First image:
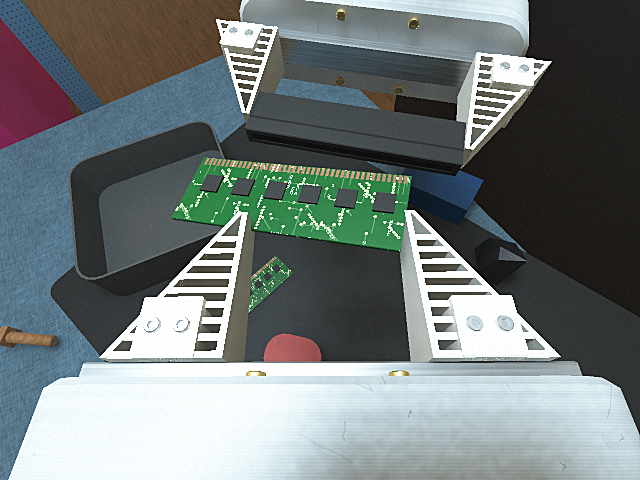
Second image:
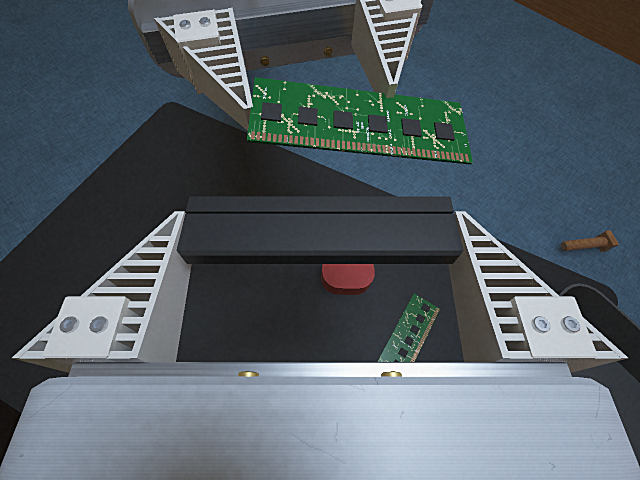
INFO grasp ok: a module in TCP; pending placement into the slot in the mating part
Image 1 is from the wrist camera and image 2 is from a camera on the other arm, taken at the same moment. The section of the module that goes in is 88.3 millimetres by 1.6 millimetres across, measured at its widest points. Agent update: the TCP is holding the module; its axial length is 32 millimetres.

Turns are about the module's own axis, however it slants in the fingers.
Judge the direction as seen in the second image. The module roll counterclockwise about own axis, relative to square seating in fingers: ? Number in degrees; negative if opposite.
-7
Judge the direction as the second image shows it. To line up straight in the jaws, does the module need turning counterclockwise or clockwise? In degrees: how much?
Counterclockwise, 7°
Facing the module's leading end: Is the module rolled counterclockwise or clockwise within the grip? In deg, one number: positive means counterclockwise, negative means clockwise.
-7
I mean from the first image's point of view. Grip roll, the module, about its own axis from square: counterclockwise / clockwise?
Counterclockwise
